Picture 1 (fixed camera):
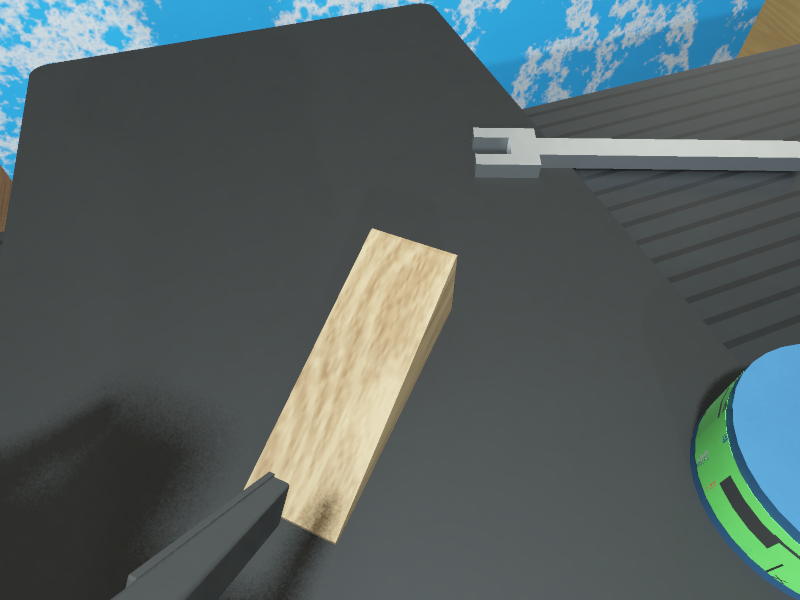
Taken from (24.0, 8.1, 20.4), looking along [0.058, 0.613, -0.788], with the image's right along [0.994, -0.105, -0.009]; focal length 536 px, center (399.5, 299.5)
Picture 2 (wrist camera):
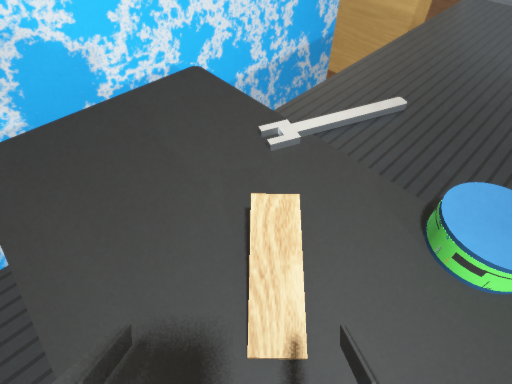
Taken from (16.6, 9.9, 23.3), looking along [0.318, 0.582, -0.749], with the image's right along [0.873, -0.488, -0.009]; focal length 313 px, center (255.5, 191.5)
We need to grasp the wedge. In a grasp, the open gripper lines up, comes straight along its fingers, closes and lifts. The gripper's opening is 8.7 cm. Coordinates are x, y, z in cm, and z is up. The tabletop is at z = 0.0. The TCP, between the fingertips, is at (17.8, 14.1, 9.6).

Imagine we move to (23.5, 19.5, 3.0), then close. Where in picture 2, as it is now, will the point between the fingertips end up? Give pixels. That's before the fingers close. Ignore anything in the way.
(277, 256)

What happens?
The fingers miss it, and close on air.

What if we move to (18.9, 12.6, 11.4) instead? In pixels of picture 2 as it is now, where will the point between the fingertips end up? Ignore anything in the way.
(278, 341)

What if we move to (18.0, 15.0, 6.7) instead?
(234, 333)

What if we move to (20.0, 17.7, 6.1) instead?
(243, 277)

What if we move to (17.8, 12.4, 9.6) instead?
(255, 375)

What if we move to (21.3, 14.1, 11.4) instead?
(309, 275)

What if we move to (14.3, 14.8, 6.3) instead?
(167, 381)

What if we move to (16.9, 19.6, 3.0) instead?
(192, 298)
